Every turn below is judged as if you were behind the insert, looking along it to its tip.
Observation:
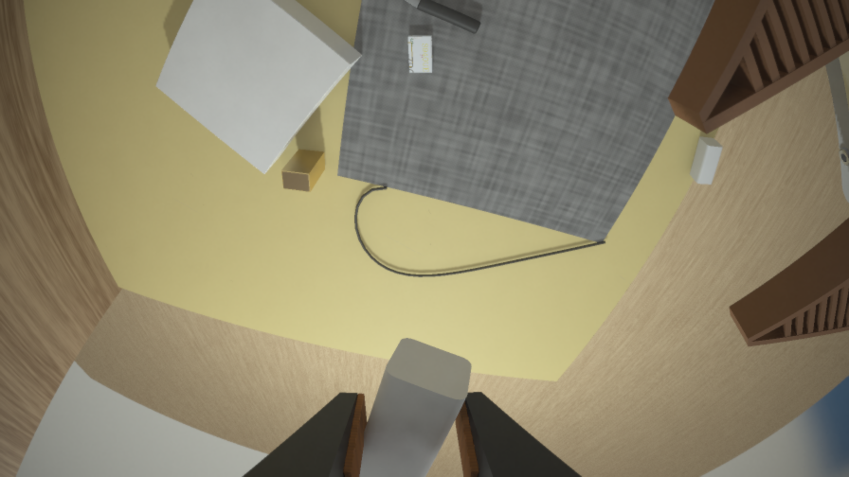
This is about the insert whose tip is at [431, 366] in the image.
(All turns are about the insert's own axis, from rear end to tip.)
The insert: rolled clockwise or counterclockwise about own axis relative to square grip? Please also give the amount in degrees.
13 degrees counterclockwise
